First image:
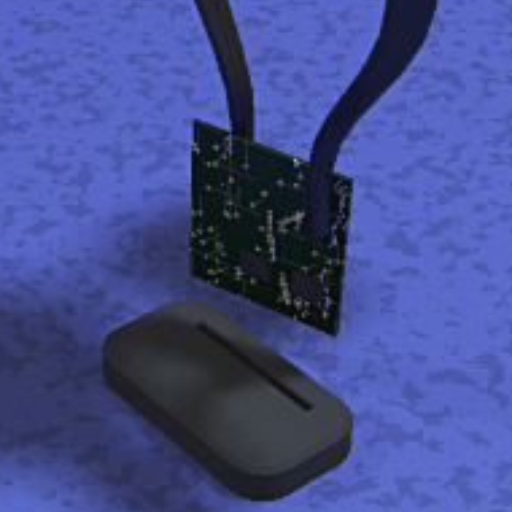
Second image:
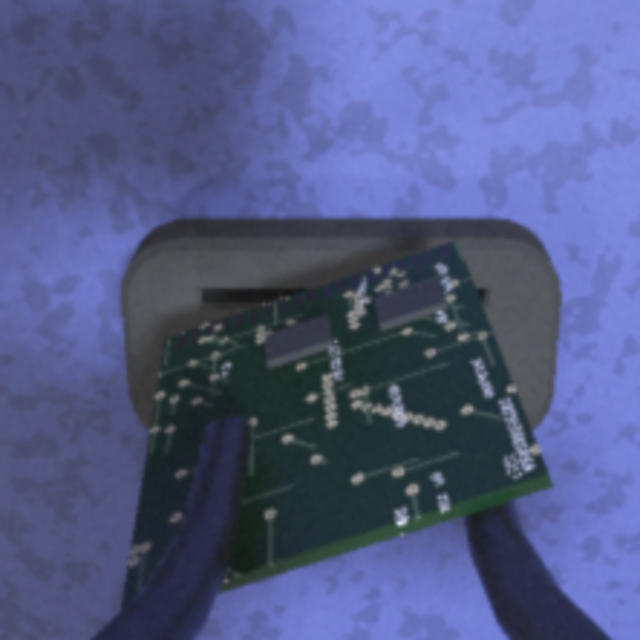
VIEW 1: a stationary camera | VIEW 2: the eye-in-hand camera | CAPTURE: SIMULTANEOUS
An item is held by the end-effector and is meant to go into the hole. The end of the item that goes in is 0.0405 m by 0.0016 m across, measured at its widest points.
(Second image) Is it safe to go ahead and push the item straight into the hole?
No. Tilt the item's rear end 5° left and 3° towards the camera, pivoting on its leading end. Roll it 19° clockwise, as seen from its rear end. Shift the item 4 mm right and 6 mm away from the camera. Then guide it straight in.
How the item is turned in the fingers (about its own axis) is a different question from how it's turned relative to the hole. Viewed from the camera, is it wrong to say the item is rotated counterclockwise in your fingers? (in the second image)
No
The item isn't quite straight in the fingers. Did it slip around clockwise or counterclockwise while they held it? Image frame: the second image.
It slipped around counterclockwise, 19 degrees.
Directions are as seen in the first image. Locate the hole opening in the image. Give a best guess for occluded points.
x=252, y=363
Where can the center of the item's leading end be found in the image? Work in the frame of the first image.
x=262, y=304
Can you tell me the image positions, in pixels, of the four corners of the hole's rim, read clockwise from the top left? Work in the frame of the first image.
x=194, y=323, x=201, y=320, x=313, y=405, x=306, y=409
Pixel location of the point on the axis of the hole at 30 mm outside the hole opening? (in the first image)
x=256, y=265
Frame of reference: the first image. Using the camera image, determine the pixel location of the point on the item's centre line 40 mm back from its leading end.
x=269, y=178
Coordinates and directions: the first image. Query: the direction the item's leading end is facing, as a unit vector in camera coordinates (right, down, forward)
[0.03, 0.75, 0.66]
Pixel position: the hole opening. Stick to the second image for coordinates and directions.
x=343, y=297
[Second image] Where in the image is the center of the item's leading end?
x=311, y=293
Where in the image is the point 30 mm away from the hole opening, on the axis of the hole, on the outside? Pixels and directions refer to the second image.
x=341, y=404
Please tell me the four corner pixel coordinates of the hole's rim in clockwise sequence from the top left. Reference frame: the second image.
x=200, y=290, x=485, y=290, x=485, y=304, x=201, y=304
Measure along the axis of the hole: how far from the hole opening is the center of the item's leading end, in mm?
13 mm
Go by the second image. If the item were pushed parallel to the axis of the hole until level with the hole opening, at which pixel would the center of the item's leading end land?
x=314, y=256
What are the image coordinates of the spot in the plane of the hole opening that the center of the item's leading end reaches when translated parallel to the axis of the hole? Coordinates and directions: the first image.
x=260, y=344
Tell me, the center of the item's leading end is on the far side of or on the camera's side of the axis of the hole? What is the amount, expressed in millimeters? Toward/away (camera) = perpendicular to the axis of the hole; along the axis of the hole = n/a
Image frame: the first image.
far side, 7 mm
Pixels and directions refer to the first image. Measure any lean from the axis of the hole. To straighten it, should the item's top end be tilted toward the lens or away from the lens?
Away from the lens, 6 degrees.
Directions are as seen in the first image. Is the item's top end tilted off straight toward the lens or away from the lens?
Toward the lens, 6 degrees.
